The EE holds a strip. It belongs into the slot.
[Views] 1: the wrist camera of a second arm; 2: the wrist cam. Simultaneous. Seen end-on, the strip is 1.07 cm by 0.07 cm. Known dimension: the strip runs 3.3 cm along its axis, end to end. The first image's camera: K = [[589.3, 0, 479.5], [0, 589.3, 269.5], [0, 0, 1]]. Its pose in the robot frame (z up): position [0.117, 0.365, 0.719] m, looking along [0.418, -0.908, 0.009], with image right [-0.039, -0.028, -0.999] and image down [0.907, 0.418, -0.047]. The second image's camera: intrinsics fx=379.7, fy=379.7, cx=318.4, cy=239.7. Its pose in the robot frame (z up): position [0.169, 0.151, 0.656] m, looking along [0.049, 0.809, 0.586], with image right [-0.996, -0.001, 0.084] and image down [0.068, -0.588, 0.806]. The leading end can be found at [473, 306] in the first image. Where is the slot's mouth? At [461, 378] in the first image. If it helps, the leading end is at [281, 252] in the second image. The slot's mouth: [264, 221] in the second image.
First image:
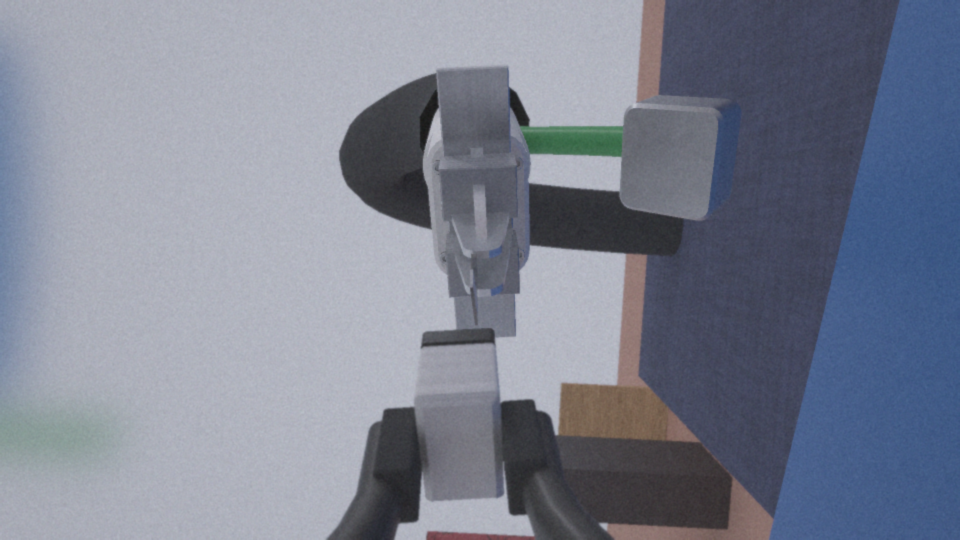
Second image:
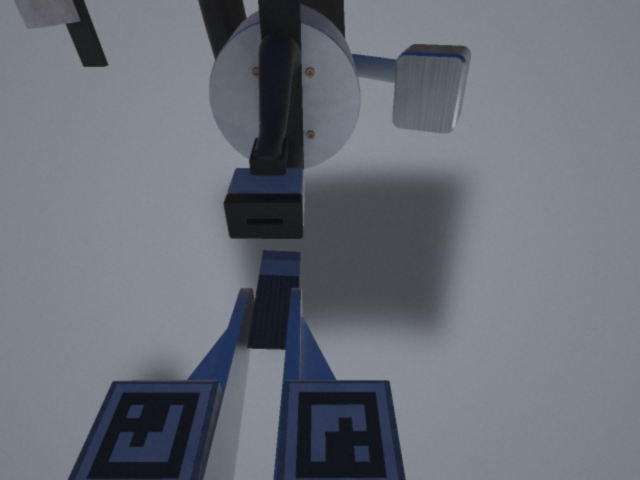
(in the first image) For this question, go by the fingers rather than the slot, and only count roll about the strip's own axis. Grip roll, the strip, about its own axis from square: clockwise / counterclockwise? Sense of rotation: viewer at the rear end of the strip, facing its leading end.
clockwise
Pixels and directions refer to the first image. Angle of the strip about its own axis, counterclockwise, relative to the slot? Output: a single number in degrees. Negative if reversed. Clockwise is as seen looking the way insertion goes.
-4
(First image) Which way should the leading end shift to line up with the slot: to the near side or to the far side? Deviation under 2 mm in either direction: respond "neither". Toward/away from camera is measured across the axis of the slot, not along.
far side
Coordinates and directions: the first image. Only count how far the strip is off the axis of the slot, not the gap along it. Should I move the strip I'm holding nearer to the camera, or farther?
I should move it farther.
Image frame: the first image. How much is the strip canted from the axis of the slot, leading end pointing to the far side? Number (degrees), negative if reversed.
1
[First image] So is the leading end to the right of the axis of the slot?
yes
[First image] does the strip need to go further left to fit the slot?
yes
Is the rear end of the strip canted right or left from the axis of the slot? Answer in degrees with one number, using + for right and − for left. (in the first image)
1
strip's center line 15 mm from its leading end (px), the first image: [474, 279]
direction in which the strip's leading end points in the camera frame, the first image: [0.00, 0.43, -0.90]
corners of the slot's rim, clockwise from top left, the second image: [246, 219], [282, 219], [282, 223], [247, 223]
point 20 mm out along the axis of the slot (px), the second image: [257, 262]
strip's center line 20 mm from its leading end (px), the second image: [276, 304]
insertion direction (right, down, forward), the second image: [0.00, -0.63, 0.78]
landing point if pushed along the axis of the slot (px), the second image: [286, 213]
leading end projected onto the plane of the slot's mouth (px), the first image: [474, 349]
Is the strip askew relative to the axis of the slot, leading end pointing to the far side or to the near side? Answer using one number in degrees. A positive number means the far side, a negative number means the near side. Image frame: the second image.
1
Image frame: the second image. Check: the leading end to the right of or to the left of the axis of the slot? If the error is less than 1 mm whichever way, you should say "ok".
right
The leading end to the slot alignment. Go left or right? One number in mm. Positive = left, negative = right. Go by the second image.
6.6
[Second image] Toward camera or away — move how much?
4.6 mm away from the camera.
